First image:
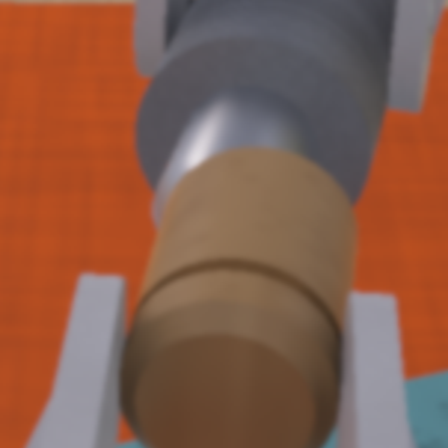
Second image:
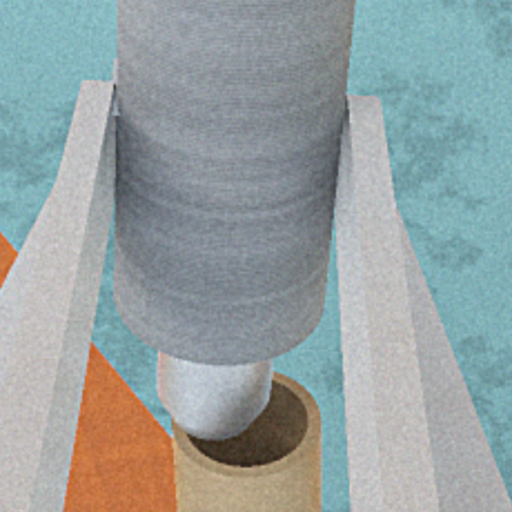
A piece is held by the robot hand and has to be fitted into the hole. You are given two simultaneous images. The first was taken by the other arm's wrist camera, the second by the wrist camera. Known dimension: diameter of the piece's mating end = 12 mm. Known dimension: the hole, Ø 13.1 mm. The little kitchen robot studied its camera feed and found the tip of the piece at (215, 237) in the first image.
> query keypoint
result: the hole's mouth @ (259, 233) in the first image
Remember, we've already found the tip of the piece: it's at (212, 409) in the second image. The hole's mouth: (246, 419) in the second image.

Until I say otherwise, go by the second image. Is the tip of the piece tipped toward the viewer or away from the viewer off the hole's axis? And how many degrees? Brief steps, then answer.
If it were straight, the piece would be seen about 46° from end-on
It's seen about 46° from end-on
Its back end leans 46 - 46 = 0°
Final answer: 0°
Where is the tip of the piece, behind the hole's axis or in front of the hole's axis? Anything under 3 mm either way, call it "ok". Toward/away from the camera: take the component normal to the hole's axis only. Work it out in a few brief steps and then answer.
The second image: tip at (212, 409), hole at (246, 419)
The first image: tip at (215, 237), hole at (259, 233)
Let g be the gap along the axis, d the offset away from the second image's camera, and s the offset to the right in the second image
s ≈ -3.5 mm
In the second image it looks 1.2 mm out along the axis: 0.71 g + 0.7 d + 0.01 s = 1.2
In the first image it looks -1.0 mm out along the axis: 0.52 g - 0.85 d + 0.04 s = -1.0
Solving: g = 0.5 mm, d = 1.3 mm
Final answer: ok
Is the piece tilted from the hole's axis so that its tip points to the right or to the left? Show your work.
Tip at (212, 409)
30 mm back along its center line: (225, 176)
If it were straight, that would be at (201, 175)
The difference has a component of 24.0 px to the right
At about 10.41 px/mm, that's 24.0 / 10.41 = 2.3 mm
Its back end leans asin(2.3 / 30) = 4° that way, so its tip points to the left
Final answer: Left
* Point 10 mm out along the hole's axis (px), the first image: (271, 173)
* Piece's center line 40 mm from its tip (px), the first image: (295, 35)
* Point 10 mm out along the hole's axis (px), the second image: (244, 347)
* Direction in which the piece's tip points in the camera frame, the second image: [-0.04, 0.88, 0.47]
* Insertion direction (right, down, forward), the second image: [0.04, 0.88, 0.46]
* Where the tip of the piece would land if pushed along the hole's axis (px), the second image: (212, 412)
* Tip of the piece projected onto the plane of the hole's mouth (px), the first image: (214, 239)
